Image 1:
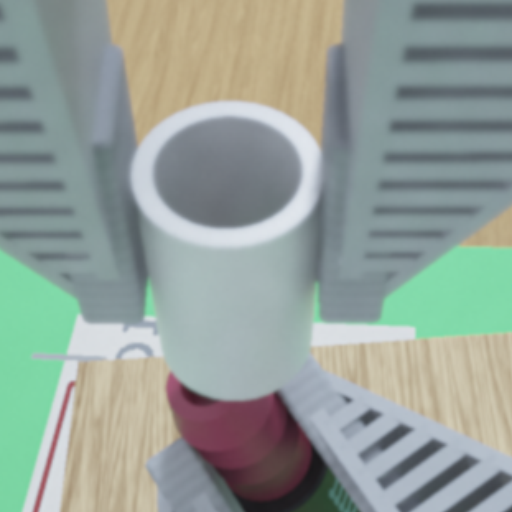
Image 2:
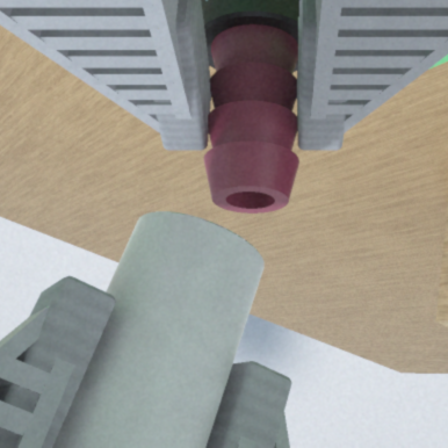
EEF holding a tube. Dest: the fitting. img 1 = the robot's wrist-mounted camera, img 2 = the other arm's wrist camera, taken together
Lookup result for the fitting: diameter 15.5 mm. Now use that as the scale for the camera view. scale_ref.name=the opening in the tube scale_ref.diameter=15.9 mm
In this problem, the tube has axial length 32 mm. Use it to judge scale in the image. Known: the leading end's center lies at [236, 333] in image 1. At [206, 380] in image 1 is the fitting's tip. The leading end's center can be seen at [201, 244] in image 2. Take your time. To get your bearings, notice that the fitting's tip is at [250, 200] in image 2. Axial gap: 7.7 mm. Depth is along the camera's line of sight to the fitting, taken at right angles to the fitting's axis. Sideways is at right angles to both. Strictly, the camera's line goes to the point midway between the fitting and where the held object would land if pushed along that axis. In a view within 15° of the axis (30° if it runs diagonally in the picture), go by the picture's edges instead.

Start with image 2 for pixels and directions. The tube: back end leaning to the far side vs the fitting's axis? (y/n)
no
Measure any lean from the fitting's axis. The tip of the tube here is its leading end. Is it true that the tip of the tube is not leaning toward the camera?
Yes
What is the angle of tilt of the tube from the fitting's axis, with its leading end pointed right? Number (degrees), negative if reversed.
16
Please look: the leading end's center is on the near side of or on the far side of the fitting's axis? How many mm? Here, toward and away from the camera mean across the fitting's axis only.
near side, 1.0 mm
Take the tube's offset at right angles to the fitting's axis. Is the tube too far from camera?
No
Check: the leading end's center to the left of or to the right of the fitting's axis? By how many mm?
left, 7.2 mm
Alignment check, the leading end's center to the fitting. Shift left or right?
right
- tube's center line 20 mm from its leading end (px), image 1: [231, 241]
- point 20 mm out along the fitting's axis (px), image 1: [150, 311]
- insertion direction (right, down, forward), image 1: [0.29, 0.50, 0.82]
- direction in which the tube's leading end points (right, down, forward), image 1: [0.00, 0.57, 0.82]
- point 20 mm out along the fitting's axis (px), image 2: [245, 331]
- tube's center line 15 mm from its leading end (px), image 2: [163, 341]
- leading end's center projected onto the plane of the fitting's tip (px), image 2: [204, 196]
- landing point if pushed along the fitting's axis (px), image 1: [253, 359]
